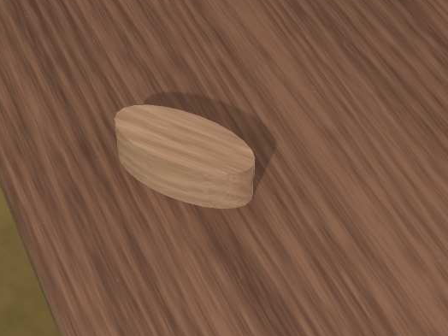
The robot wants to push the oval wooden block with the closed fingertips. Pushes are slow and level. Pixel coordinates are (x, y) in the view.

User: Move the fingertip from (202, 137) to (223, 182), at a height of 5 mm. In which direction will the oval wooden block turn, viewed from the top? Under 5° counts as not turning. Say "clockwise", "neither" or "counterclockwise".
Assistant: clockwise

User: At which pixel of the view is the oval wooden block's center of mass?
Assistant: (184, 156)

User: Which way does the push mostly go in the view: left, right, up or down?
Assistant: down
